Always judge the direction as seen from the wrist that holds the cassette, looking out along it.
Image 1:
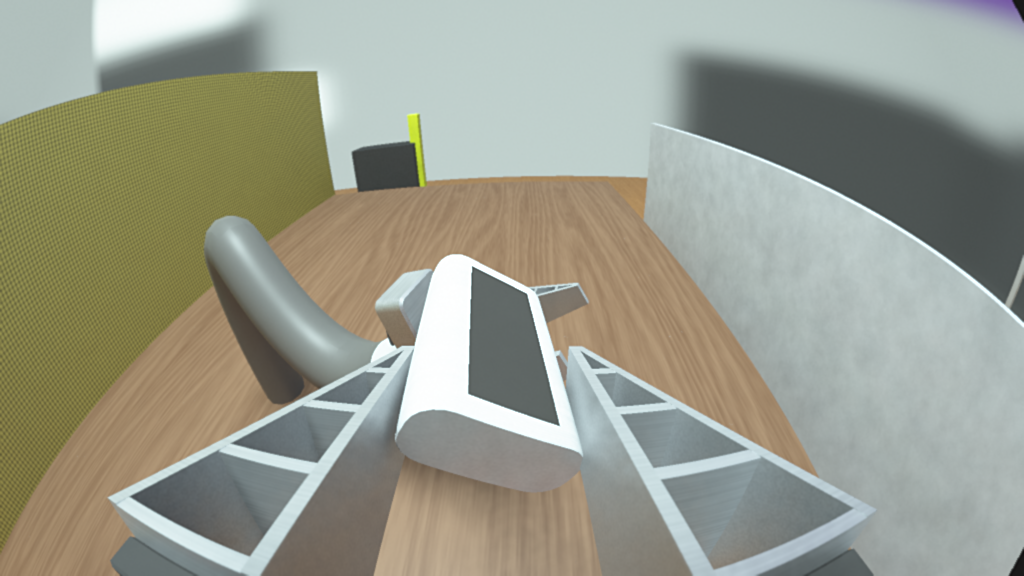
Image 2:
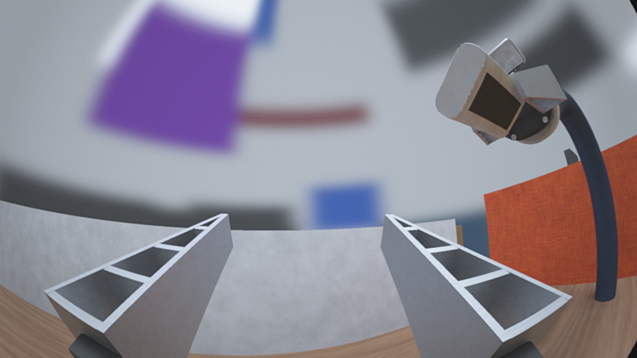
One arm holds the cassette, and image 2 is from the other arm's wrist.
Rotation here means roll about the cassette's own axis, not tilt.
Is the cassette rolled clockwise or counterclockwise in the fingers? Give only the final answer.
Clockwise
